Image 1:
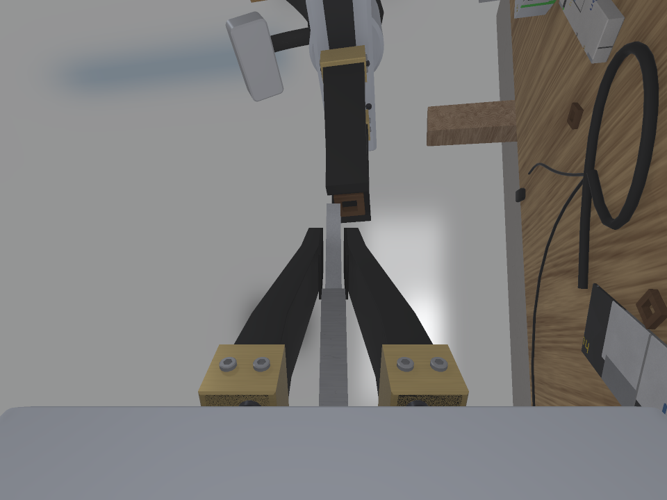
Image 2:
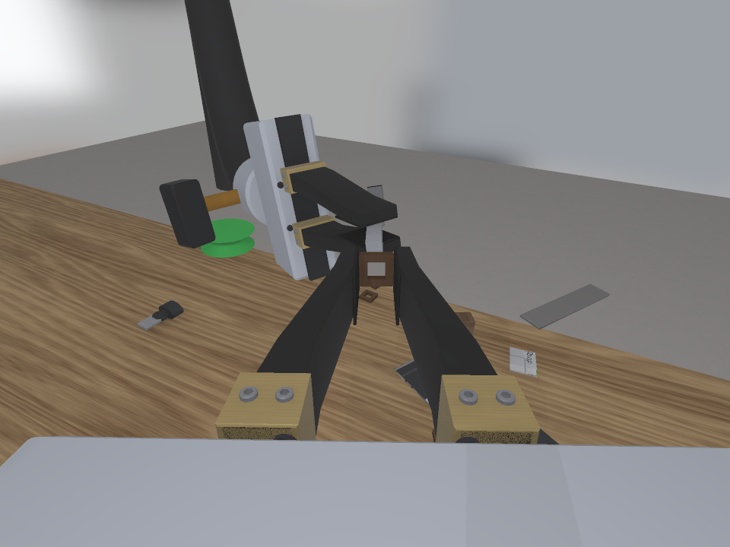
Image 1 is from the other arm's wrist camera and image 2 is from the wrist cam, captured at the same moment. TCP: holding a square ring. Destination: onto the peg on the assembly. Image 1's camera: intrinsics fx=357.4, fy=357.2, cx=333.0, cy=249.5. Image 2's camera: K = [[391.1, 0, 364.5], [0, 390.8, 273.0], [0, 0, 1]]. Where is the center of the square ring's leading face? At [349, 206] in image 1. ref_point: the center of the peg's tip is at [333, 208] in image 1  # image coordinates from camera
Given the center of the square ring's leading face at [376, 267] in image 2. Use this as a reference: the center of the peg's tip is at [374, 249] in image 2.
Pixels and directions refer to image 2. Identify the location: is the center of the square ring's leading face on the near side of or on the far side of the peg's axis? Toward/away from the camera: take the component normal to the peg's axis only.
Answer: Far side
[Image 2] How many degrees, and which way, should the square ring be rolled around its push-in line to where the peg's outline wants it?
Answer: 7.4° counterclockwise.
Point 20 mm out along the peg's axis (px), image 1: [333, 183]
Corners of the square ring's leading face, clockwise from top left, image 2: [359, 251], [393, 251], [392, 283], [359, 283]
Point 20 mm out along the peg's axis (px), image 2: [373, 265]
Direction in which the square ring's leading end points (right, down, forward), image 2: [0.00, -0.40, 0.92]
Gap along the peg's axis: 1 mm
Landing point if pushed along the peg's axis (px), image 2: [376, 266]
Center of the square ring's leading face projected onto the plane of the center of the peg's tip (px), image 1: [349, 207]
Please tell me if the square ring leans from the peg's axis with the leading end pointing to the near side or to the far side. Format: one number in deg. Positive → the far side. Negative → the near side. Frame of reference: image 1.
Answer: -1.7
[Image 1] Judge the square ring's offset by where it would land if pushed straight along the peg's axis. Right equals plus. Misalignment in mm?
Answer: 9 mm
